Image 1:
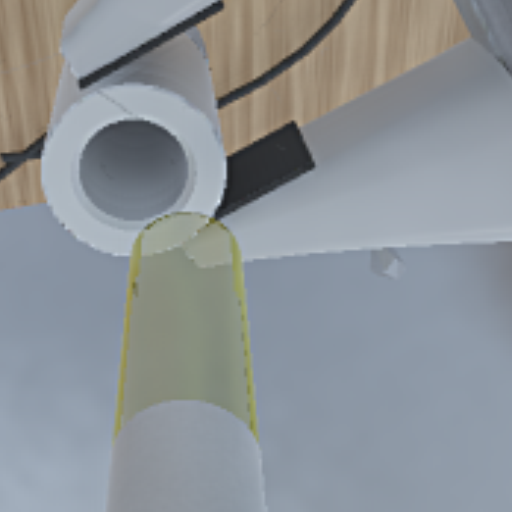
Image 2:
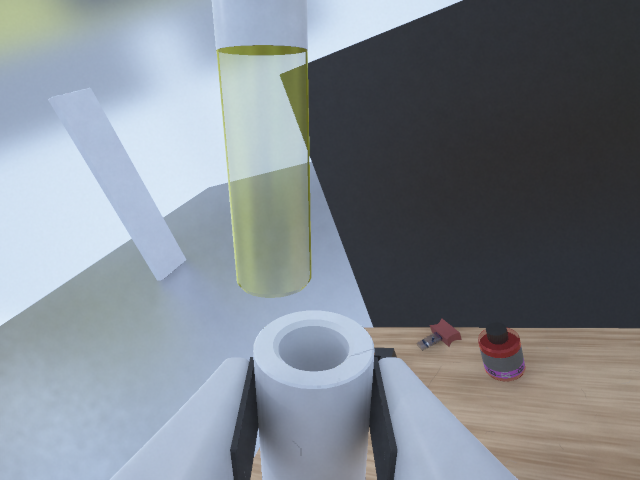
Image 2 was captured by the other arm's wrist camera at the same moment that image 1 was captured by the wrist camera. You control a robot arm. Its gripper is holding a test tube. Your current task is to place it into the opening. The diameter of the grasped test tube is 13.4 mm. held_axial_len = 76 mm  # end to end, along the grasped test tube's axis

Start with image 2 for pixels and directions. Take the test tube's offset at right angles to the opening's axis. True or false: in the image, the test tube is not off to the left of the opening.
False

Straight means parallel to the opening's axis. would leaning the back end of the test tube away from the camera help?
no

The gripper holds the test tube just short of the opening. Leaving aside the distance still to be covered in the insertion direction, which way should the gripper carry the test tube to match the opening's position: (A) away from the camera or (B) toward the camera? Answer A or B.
A

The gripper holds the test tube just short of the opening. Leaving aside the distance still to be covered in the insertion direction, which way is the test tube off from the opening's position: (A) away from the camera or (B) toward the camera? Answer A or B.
B

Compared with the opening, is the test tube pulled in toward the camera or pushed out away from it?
Pulled in
